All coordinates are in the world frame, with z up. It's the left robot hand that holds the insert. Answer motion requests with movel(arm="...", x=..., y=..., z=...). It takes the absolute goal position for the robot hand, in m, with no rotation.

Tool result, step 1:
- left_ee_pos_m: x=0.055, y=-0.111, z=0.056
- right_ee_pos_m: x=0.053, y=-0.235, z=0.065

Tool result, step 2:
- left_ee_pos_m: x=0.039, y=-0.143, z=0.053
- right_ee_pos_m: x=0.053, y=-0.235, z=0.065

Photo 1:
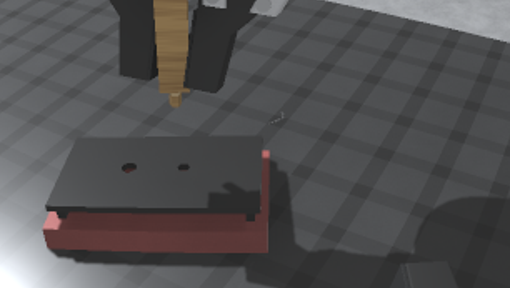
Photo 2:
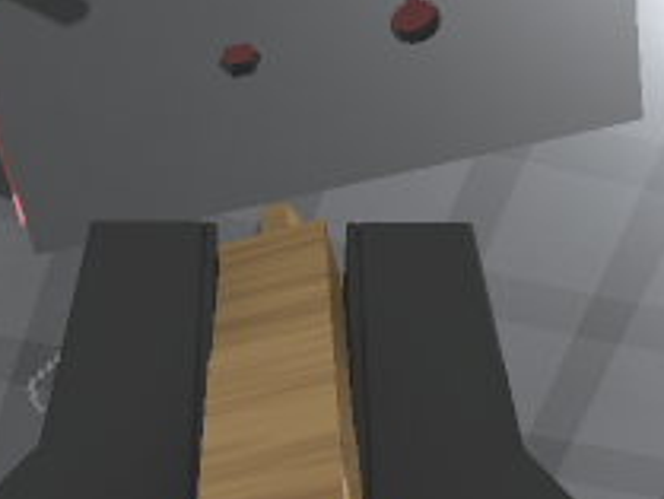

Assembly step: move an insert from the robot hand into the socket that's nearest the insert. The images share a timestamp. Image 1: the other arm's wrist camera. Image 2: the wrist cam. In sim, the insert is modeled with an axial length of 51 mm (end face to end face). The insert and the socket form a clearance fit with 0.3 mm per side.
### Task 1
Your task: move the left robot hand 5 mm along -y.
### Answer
movel(arm="left", x=0.039, y=-0.148, z=0.053)
